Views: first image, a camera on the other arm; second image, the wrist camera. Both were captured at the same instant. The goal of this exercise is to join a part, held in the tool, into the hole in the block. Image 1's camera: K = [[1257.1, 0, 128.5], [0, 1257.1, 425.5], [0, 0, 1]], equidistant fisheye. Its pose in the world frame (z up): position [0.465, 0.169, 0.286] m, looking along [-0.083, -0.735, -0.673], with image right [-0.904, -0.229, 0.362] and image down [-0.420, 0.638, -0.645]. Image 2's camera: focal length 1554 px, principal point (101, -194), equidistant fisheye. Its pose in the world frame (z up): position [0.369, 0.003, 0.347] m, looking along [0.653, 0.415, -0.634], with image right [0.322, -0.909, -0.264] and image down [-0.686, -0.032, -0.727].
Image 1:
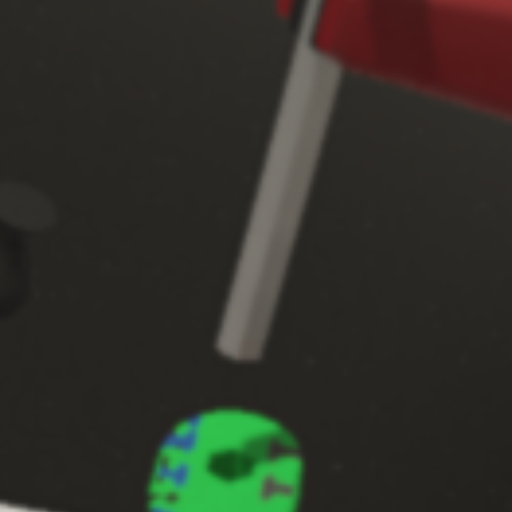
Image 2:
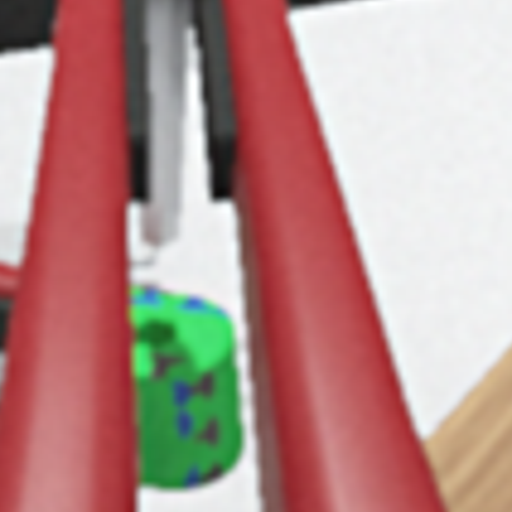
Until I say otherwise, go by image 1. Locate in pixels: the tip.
(239, 350)
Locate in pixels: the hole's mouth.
(231, 463)
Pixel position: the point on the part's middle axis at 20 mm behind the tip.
(287, 176)
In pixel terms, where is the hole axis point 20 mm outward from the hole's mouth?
(235, 317)
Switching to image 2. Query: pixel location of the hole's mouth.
(155, 330)
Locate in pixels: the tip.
(158, 233)
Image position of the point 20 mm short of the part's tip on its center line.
(162, 103)
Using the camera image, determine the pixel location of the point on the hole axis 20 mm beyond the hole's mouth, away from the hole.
(137, 187)
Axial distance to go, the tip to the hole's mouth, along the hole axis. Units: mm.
14.3 mm
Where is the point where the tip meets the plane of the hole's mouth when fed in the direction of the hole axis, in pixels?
(170, 334)
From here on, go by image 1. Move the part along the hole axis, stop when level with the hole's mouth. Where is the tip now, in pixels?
(235, 452)
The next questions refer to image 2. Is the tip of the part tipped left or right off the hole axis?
Left
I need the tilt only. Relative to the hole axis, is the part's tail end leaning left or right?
Right
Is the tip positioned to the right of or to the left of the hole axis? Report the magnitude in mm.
Right, 1.7 mm
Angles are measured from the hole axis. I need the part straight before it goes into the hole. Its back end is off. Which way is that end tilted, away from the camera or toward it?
Toward the camera.
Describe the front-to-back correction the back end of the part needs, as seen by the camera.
Leaning away from the camera
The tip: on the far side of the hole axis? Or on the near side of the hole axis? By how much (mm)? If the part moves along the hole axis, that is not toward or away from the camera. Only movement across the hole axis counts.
Near side, 1.0 mm
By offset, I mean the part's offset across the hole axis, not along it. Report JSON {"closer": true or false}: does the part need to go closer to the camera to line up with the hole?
{"closer": false}
